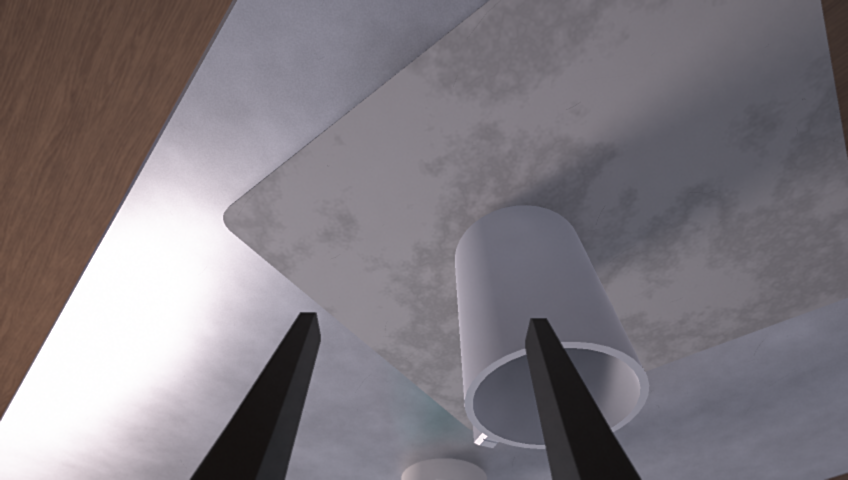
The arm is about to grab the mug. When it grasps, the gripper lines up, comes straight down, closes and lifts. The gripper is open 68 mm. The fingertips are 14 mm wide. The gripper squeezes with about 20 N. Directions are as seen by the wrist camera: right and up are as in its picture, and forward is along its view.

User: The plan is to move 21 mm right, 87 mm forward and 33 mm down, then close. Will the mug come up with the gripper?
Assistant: Yes

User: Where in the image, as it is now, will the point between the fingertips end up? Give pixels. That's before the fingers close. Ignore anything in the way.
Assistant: [462, 354]

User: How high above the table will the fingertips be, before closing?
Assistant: 60 mm

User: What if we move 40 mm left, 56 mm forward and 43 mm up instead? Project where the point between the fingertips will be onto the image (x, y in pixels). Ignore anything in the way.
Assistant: [336, 209]

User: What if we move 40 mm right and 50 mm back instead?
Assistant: [617, 378]

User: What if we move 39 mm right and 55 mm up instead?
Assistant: [541, 159]

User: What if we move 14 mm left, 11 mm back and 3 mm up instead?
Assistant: [378, 323]

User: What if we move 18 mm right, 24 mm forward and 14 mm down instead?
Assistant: [470, 350]

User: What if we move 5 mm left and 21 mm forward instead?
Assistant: [410, 316]

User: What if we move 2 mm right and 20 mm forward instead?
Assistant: [428, 316]

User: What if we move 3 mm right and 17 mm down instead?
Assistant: [430, 377]
